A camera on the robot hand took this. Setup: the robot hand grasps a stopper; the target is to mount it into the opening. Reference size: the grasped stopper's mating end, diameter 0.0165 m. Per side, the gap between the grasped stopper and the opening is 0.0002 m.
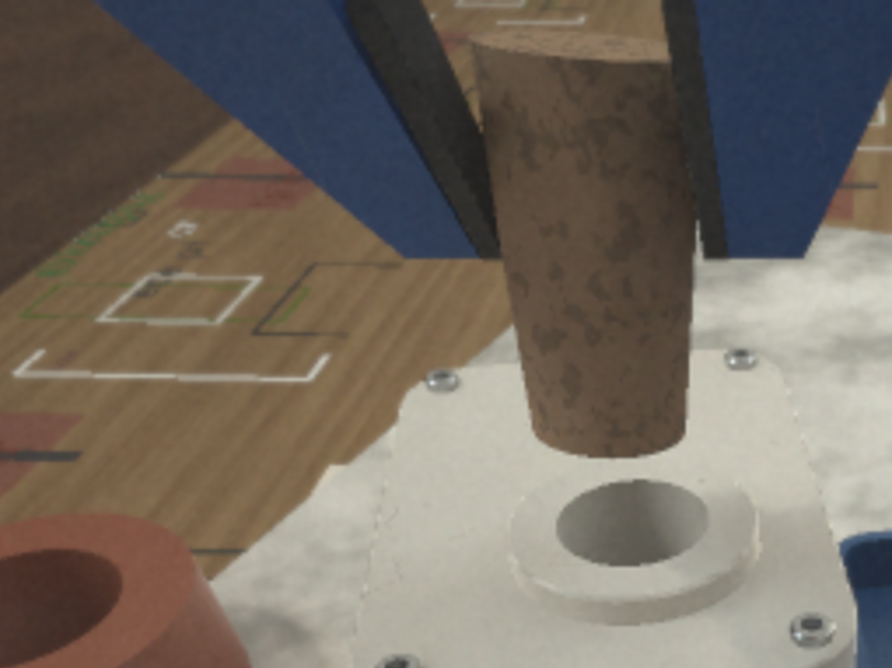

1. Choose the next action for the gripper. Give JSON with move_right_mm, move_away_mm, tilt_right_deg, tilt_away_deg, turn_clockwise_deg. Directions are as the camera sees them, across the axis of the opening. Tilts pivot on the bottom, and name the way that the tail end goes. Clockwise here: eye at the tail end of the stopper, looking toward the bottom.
{"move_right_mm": 0.9, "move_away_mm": 4.0, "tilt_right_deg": -6, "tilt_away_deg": -6, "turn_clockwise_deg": 0}
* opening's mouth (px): (632, 521)
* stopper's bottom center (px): (610, 427)
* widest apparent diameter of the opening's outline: 153 px
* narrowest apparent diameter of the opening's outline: 86 px
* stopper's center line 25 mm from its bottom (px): (590, 109)
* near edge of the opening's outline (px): (640, 565)
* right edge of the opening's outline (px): (708, 512)
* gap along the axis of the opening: 0.013 m
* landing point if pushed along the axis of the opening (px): (628, 542)
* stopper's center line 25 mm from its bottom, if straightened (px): (560, 117)
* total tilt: 8.3°
